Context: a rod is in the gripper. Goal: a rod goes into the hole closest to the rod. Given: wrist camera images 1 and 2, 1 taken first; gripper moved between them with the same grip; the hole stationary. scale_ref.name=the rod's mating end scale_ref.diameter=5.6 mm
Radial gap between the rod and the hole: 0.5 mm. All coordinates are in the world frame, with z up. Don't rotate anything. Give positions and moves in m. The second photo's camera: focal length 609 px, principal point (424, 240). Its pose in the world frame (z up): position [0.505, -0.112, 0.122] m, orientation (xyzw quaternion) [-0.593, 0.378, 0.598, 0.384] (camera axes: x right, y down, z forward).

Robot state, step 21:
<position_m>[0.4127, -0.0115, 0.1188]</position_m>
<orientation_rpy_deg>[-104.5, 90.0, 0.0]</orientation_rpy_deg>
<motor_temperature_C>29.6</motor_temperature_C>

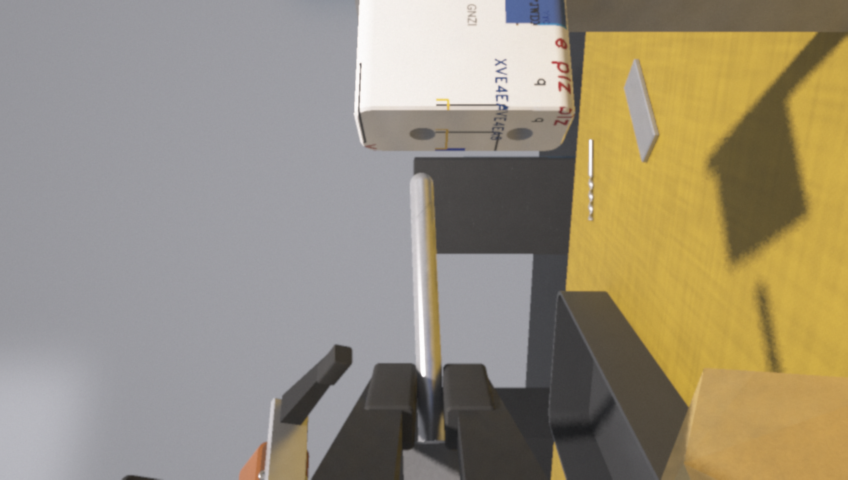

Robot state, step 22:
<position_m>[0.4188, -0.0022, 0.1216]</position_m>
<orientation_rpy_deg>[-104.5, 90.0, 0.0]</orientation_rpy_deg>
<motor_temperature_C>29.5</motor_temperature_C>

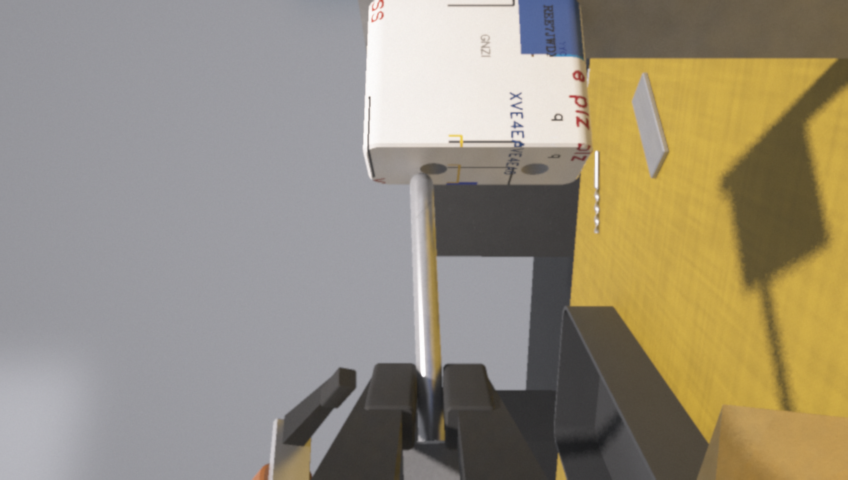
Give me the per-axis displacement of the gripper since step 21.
[0.0061, 0.0093, 0.0028]
